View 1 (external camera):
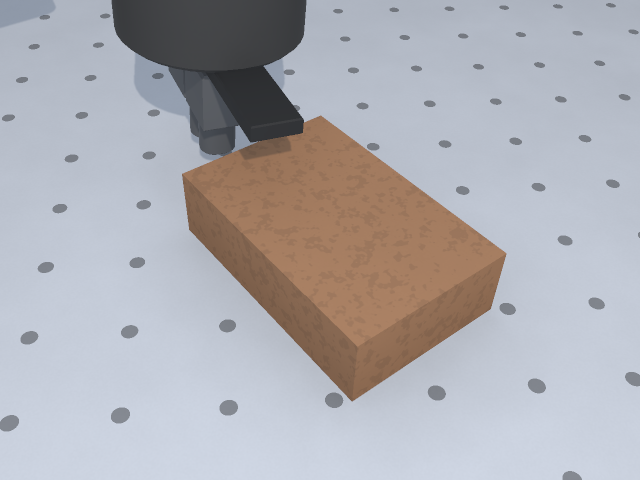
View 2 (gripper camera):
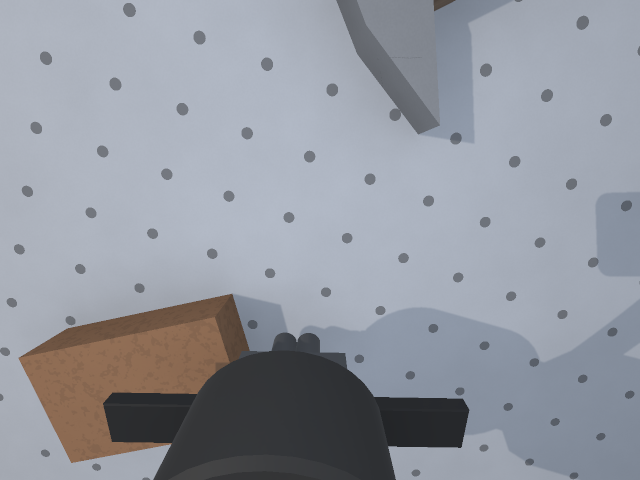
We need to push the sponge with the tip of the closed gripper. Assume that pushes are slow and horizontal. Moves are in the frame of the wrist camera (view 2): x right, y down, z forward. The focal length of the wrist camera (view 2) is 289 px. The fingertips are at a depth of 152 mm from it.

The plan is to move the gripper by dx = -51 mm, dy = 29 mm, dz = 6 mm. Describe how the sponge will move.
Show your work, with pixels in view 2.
The push goes from (297, 343) to (205, 393).
In view 2, it goes mostly left.
The center of mass is at (154, 375).
The push's line passes below the center of mass.
Pushing left, below the center of mass, turns it clockwise.
Answer: It slides, and turns clockwise by about 20° (seen from above).

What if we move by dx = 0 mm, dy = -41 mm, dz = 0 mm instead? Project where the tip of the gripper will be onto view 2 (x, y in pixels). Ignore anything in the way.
(297, 265)
